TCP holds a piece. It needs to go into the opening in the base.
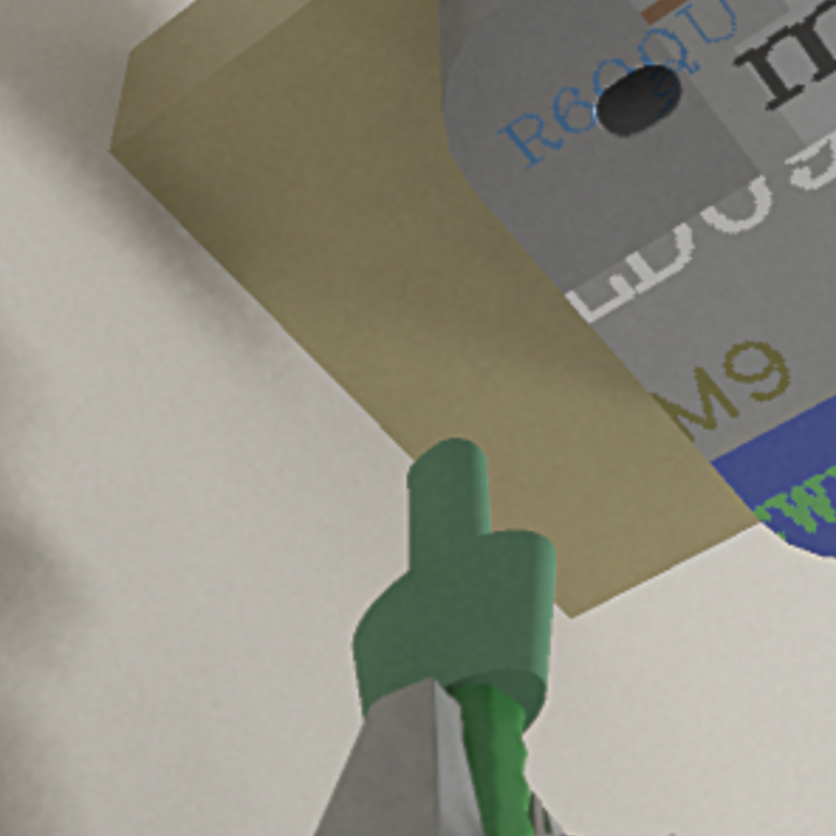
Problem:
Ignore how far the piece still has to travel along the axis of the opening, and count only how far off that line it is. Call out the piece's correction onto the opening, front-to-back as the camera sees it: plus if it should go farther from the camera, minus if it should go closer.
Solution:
-16.3 mm
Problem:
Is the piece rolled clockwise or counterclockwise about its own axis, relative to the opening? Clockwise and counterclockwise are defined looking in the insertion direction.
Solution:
Counterclockwise
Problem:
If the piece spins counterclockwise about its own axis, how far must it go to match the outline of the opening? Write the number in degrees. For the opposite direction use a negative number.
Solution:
-8.3
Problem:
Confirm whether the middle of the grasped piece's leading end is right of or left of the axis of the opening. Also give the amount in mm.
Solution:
Left, 17.4 mm
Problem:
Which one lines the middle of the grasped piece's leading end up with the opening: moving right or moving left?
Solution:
Right
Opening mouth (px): (638, 101)
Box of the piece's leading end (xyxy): [407, 436, 486, 497]
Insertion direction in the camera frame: [0.06, -0.66, 0.75]
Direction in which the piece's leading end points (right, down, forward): [0.06, -0.66, 0.74]
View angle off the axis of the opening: 30.1°
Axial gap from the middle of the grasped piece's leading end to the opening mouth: 21.7 mm
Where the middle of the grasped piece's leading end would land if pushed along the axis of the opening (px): (440, 302)
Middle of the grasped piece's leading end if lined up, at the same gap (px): (670, 258)
